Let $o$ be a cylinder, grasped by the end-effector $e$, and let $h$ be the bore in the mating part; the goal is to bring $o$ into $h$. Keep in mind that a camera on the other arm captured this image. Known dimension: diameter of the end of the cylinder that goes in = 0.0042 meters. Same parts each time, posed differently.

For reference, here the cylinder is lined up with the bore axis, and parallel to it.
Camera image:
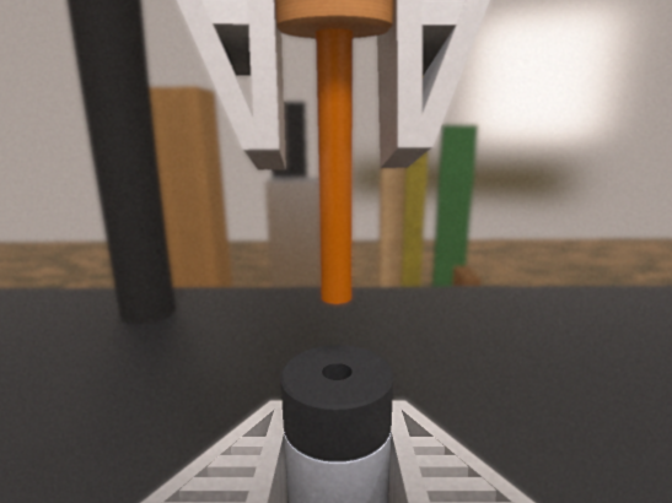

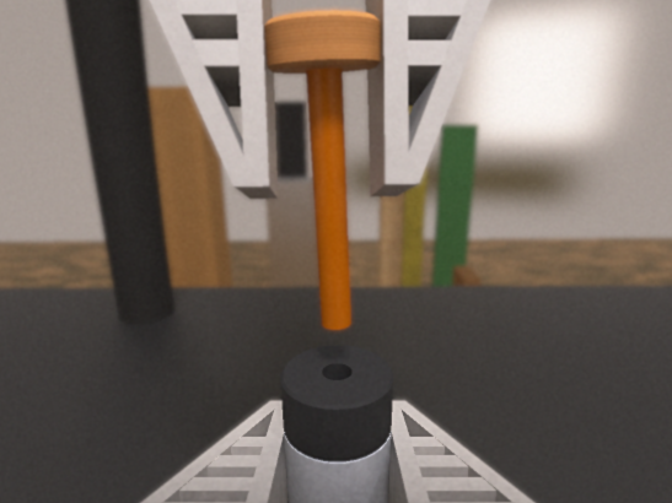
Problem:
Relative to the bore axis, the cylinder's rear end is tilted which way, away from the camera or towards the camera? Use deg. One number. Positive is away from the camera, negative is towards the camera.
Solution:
0
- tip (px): (336, 322)
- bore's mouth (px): (337, 371)
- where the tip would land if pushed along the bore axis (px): (336, 372)
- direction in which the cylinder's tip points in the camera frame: [0.04, 0.93, 0.36]

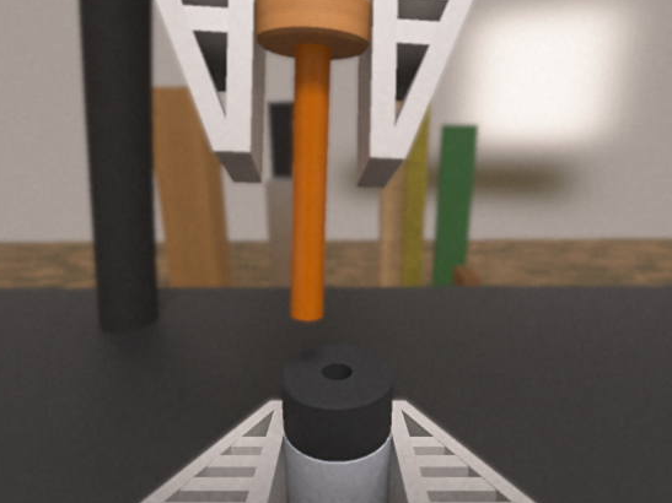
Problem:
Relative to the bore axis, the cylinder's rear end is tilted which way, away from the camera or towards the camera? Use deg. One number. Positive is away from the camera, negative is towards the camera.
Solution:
7
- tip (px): (306, 315)
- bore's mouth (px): (337, 371)
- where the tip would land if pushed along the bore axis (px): (309, 382)
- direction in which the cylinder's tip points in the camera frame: [-0.04, 0.97, 0.25]

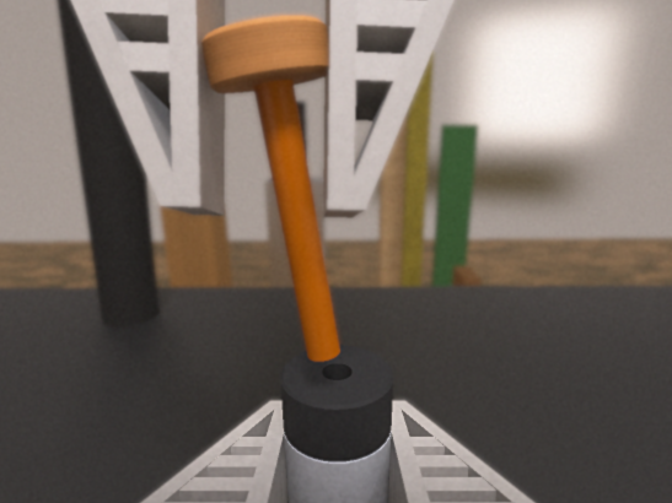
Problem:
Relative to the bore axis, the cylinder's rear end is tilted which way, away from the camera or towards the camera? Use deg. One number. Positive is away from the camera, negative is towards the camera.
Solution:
2
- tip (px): (323, 352)
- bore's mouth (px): (337, 371)
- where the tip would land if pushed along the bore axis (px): (324, 396)
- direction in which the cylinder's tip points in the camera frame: [0.16, 0.93, 0.32]

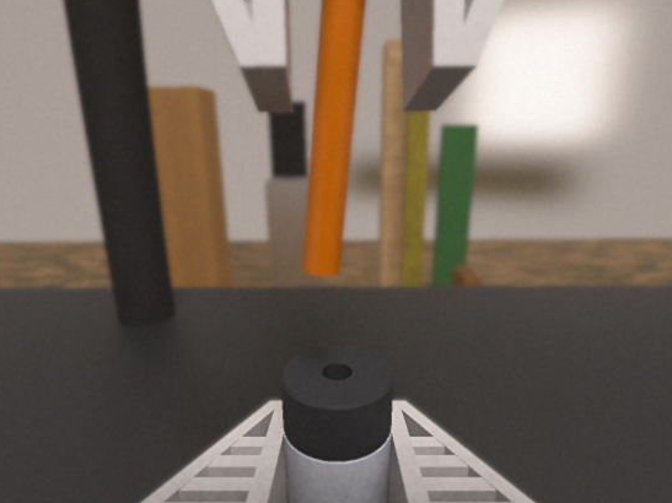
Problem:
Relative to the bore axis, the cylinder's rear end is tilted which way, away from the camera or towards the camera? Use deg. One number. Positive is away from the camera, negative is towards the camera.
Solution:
5
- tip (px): (320, 270)
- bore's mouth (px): (337, 371)
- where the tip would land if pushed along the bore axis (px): (323, 412)
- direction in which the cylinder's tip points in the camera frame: [-0.09, 0.96, 0.27]

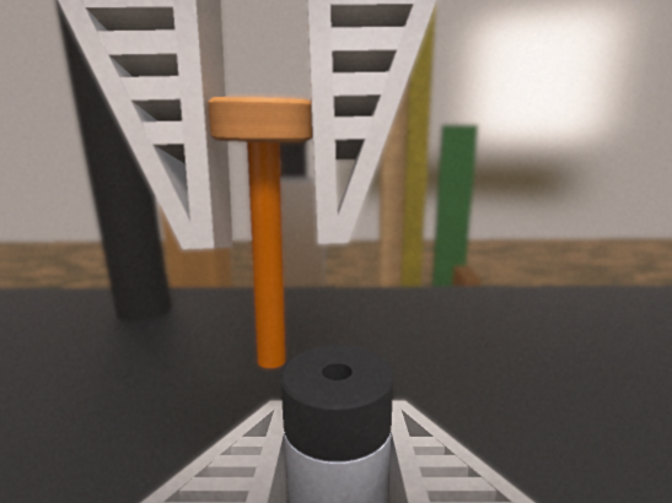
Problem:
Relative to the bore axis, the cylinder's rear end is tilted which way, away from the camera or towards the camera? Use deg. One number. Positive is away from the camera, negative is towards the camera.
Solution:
1
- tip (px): (271, 360)
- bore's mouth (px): (337, 371)
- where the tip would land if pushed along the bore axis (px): (271, 362)
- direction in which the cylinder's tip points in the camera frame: [-0.02, 0.94, 0.34]

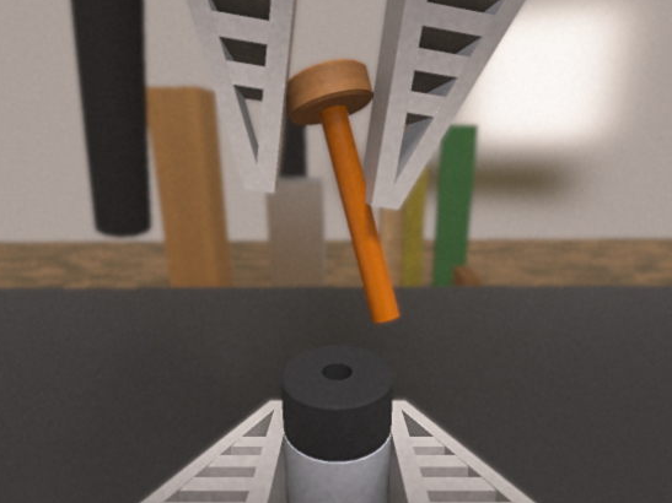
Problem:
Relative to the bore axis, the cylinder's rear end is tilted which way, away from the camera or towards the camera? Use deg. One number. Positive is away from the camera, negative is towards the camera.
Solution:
15
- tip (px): (385, 318)
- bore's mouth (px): (337, 371)
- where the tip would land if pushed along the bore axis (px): (384, 351)
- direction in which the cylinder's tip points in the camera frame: [0.25, 0.96, 0.08]

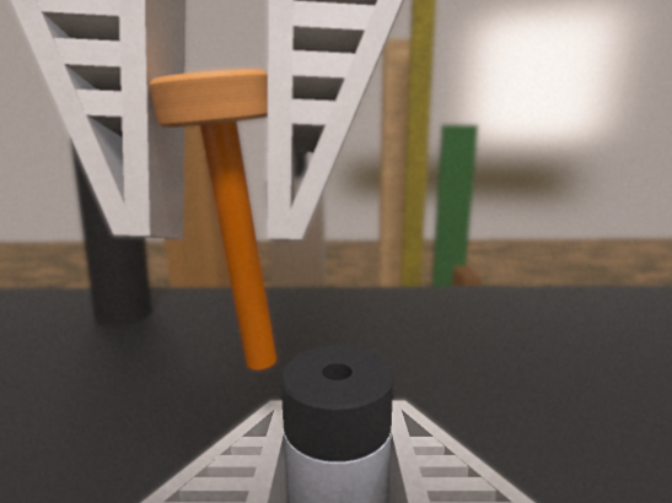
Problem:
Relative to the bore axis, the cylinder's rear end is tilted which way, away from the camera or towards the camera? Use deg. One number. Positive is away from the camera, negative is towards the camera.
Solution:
-1
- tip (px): (261, 361)
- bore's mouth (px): (337, 371)
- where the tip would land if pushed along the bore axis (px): (262, 377)
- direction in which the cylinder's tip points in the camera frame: [0.09, 0.92, 0.39]
